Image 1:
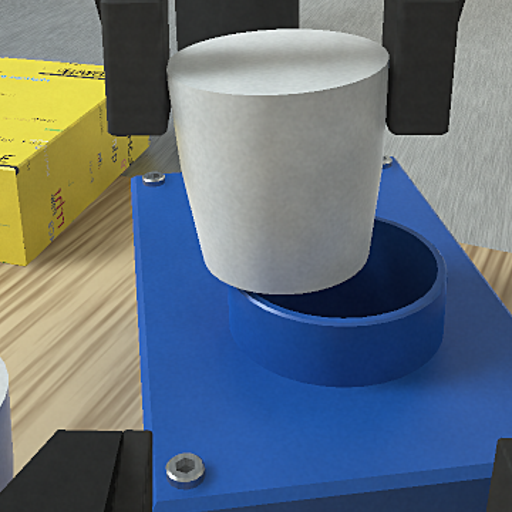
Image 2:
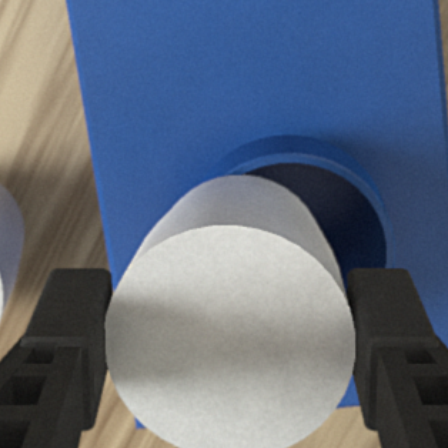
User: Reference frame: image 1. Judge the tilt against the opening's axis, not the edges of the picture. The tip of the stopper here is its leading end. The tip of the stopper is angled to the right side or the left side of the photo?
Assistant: It is angled to the right side.
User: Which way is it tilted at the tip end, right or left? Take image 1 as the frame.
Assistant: right
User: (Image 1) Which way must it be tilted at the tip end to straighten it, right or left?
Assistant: left
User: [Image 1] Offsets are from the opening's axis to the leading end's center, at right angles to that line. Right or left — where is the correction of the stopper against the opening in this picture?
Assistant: Right
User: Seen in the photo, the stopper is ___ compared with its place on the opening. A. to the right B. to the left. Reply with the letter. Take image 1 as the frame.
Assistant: B
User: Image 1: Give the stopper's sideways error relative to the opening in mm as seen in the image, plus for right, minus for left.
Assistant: -9 mm
